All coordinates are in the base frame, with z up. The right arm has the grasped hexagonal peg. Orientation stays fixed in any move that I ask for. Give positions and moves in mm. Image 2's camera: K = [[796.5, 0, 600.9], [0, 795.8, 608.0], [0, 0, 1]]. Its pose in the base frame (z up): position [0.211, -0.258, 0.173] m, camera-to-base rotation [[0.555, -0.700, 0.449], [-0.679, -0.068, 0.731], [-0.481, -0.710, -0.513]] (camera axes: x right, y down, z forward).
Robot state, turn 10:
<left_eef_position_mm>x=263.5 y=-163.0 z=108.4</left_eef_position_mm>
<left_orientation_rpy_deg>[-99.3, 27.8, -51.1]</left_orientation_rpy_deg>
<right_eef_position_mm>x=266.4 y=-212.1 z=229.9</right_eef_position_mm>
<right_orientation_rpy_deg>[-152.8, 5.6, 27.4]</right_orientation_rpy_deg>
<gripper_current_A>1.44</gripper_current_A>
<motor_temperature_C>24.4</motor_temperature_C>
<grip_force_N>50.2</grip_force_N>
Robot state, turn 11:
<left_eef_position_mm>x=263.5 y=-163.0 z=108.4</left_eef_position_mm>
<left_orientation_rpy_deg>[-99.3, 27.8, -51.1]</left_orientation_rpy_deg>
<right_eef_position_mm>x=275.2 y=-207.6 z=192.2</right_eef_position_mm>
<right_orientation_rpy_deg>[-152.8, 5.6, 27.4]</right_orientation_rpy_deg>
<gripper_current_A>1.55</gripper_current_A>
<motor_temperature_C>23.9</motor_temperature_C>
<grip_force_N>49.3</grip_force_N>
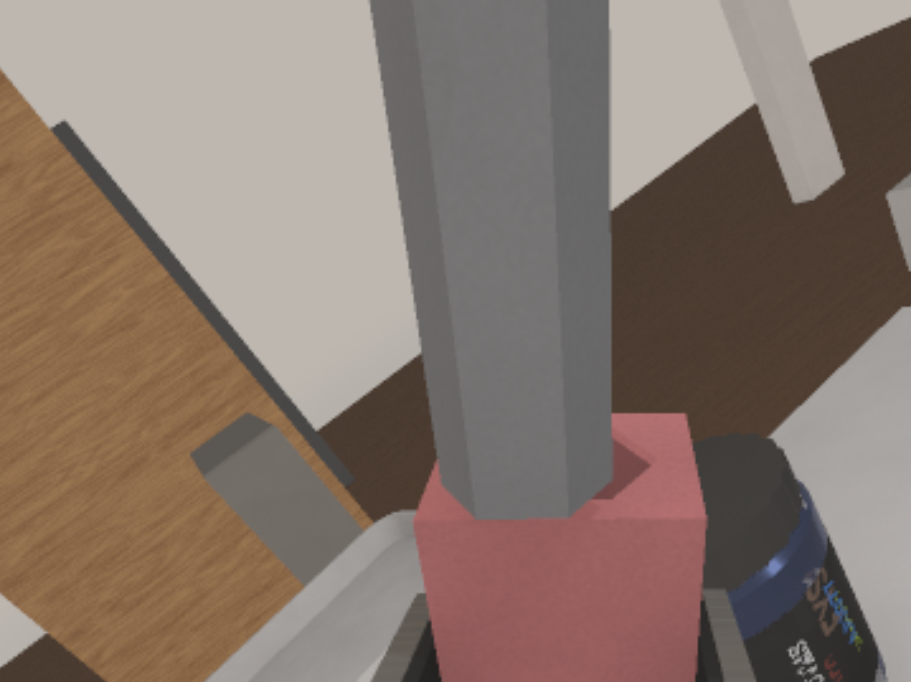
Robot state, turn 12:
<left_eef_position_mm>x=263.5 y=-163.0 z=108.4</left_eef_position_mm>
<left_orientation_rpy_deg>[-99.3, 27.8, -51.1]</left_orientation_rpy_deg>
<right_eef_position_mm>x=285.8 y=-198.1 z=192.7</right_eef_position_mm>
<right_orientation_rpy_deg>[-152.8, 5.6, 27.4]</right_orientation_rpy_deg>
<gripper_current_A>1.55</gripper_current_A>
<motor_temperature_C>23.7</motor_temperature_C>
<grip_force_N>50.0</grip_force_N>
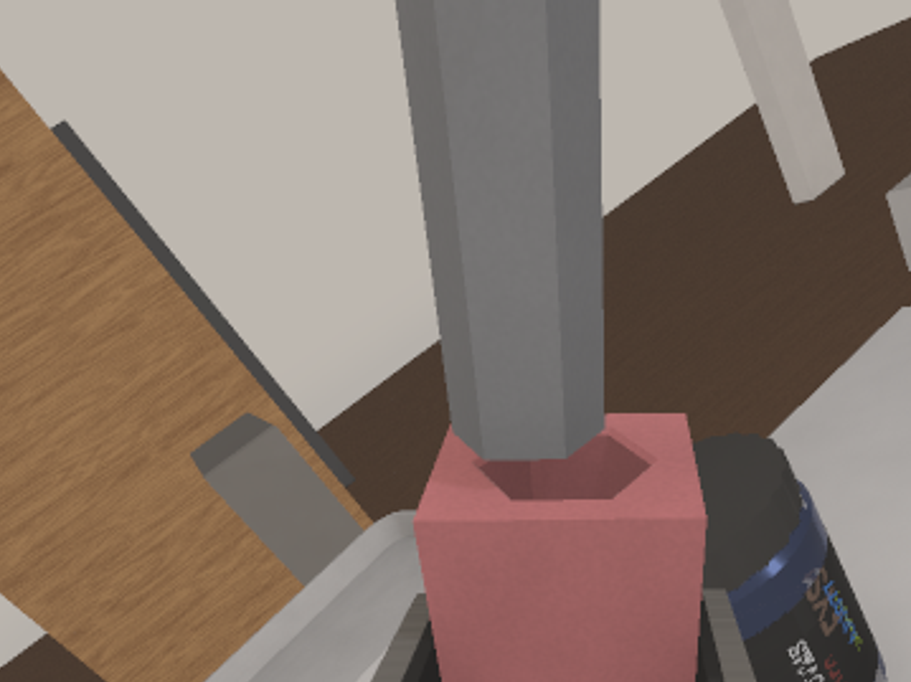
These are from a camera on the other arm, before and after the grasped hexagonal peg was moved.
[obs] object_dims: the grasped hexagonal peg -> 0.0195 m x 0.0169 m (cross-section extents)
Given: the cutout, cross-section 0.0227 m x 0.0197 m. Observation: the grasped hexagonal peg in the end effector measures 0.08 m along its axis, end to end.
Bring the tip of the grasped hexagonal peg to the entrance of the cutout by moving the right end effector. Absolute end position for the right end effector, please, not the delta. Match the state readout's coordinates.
x=286.7 y=-200.1 z=187.0
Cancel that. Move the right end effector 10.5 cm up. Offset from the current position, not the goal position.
x=0.0 y=0.0 z=105.0
